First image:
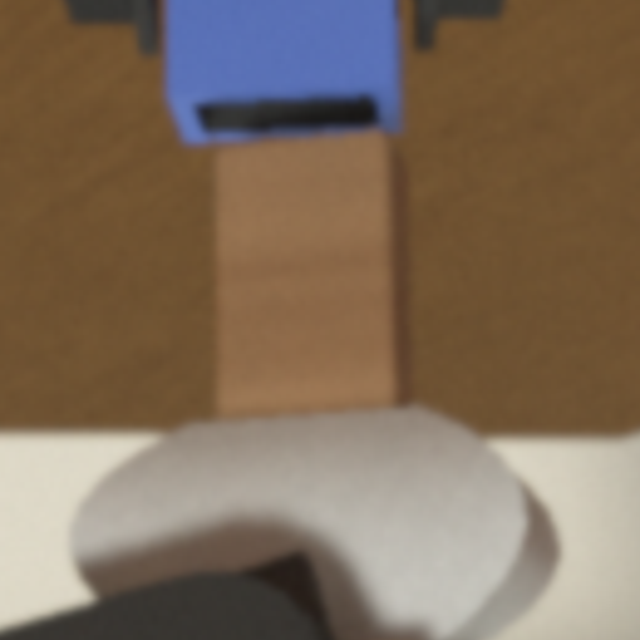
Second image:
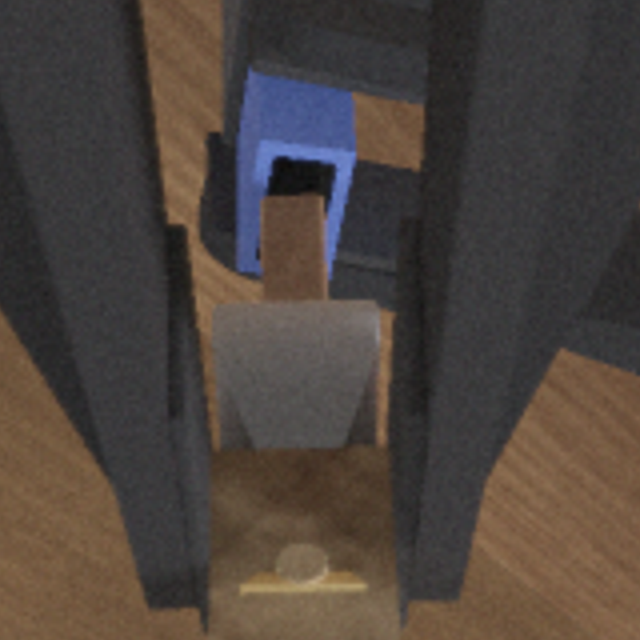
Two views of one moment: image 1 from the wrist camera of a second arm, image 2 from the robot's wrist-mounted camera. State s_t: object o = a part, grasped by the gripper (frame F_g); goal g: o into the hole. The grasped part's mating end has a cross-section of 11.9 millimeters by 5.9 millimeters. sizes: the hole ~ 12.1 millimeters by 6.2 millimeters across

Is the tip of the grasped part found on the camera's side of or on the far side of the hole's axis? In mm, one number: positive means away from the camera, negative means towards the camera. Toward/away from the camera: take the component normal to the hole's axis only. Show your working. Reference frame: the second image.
The second image: tip at (293, 245), hole at (295, 213)
The first image: tip at (311, 152), hole at (287, 114)
Let g be the gap along the axis, d the offset away from the second image's camera, and s the offset to the right in the second image
s ≈ -0.3 mm
In the second image it looks 2.8 mm out along the axis: 0.62 g + 0.78 d = 2.8
In the first image it looks 2.5 mm out along the axis: 0.94 g - 0.09 d - 0.33 s = 2.5
Solving: g = 2.7 mm, d = 1.4 mm
Final answer: 1.4
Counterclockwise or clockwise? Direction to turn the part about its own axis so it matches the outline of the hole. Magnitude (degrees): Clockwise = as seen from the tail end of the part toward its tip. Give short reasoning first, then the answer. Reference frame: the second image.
Across its tip, its midline runs from (263, 246) to (323, 244)
Matched to the hole, that would run from (263, 242) to (322, 249)
So it's rolled about 10° counterclockwise
Final answer: clockwise, 10°
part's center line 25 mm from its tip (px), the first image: (319, 526)
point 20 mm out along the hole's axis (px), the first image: (293, 409)
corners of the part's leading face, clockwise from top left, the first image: (217, 147), (385, 129), (404, 157), (241, 174)
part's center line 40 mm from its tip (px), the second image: (302, 568)
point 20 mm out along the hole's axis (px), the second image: (300, 363)
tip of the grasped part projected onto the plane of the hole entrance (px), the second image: (292, 226)
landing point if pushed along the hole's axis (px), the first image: (310, 113)
